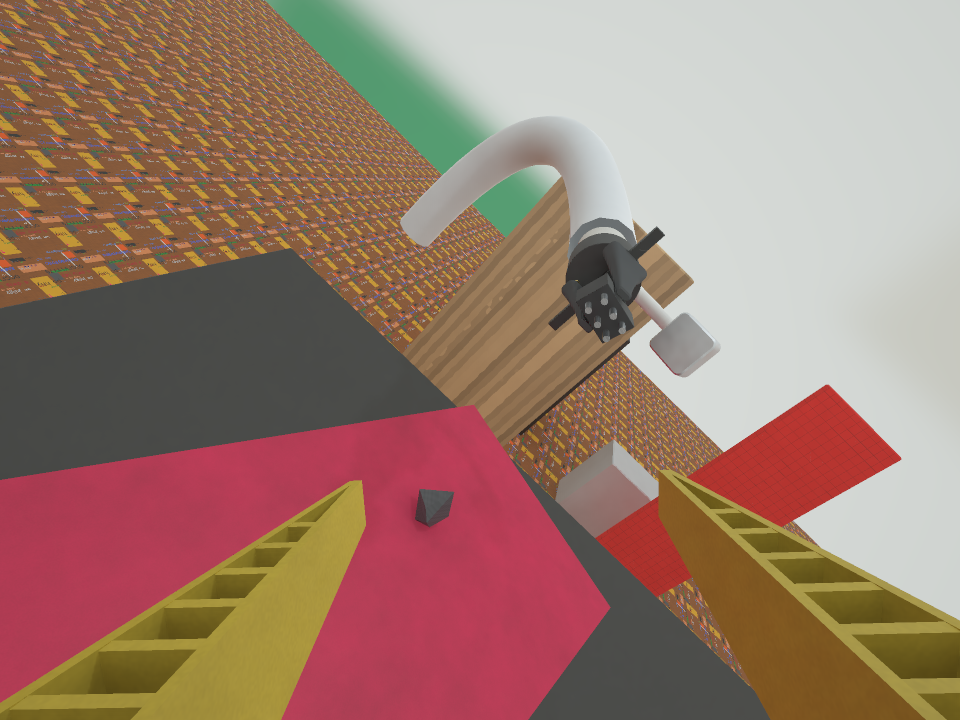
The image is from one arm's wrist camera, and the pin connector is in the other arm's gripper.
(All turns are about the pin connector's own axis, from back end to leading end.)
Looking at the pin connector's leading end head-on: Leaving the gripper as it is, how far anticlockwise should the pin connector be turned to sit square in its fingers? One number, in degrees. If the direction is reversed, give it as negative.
12

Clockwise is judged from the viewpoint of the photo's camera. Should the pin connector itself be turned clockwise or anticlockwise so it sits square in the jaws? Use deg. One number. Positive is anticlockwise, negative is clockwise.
12
